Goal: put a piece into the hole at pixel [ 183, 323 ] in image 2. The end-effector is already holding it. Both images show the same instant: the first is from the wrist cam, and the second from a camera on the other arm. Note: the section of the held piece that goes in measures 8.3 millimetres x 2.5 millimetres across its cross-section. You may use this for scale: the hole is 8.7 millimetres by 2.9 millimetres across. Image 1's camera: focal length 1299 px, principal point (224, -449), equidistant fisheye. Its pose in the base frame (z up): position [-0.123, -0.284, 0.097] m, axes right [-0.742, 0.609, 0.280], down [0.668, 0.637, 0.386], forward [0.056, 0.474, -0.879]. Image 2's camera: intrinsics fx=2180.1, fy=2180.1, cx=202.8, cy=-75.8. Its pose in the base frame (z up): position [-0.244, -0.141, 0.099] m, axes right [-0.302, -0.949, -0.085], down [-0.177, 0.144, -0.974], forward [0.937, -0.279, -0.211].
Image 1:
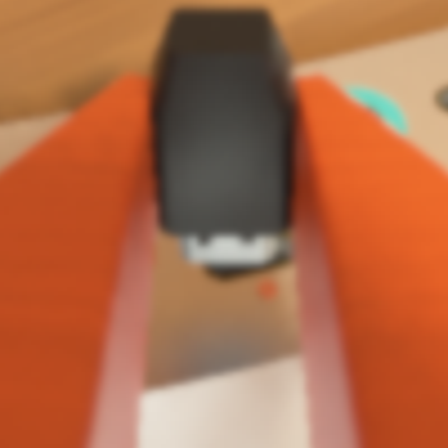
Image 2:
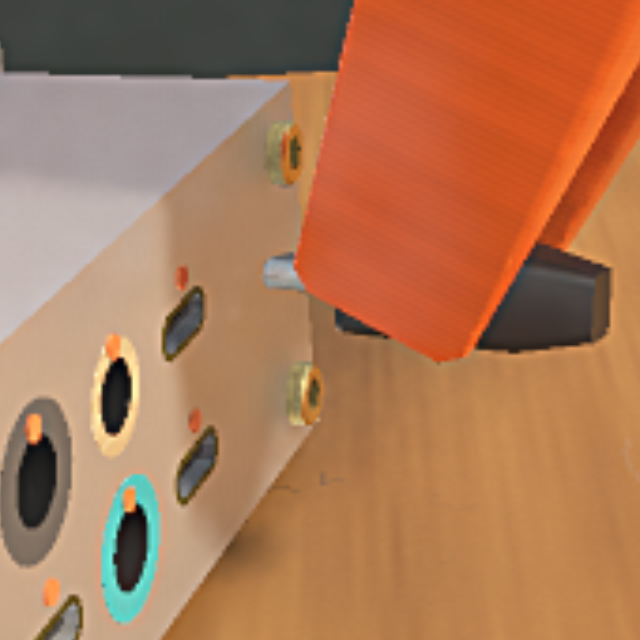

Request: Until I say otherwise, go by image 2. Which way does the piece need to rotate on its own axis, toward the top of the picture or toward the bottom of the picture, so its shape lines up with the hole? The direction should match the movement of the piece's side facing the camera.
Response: Down
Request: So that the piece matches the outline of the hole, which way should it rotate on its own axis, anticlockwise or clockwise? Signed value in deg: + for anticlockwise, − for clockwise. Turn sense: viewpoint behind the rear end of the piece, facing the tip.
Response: +16
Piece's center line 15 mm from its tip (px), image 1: (223, 143)
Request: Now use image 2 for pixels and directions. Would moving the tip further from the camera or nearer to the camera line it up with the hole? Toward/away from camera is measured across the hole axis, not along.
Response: Nearer
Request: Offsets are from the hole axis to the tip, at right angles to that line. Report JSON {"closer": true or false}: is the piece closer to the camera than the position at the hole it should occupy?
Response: {"closer": false}
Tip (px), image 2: (277, 269)
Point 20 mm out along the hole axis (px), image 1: (255, 126)
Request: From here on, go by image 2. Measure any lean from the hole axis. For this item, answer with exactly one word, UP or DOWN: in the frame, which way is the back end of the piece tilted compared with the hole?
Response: DOWN
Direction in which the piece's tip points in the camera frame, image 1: [0.02, 0.93, 0.36]
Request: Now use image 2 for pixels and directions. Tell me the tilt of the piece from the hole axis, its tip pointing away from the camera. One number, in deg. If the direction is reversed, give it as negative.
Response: -1
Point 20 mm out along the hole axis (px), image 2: (408, 339)
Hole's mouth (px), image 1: (253, 257)
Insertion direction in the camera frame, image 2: [-0.93, 0.00, 0.37]
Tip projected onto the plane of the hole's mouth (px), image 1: (228, 297)
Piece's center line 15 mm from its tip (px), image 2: (447, 288)
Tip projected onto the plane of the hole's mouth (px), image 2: (195, 264)
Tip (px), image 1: (227, 253)
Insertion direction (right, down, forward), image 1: [0.01, 0.91, 0.40]
